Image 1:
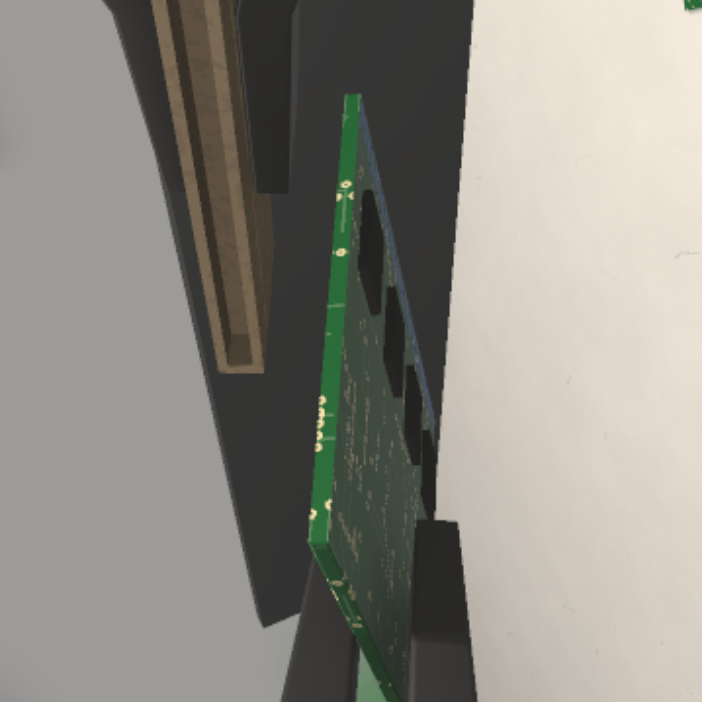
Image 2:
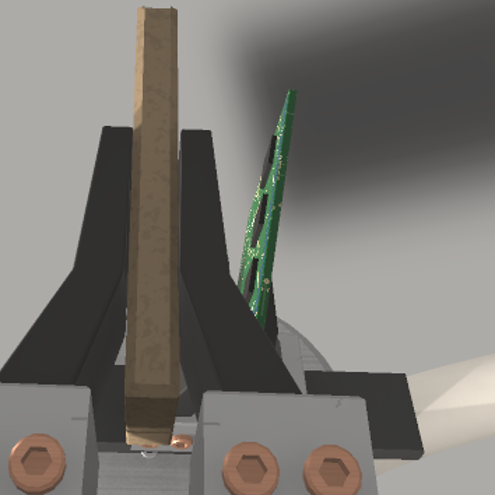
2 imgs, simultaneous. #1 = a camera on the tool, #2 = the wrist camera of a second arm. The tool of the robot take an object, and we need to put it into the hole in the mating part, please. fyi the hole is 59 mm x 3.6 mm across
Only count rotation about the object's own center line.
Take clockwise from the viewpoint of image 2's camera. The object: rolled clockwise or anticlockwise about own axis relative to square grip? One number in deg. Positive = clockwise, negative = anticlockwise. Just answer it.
11.2

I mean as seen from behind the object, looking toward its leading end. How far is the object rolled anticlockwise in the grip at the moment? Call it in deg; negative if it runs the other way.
11.2
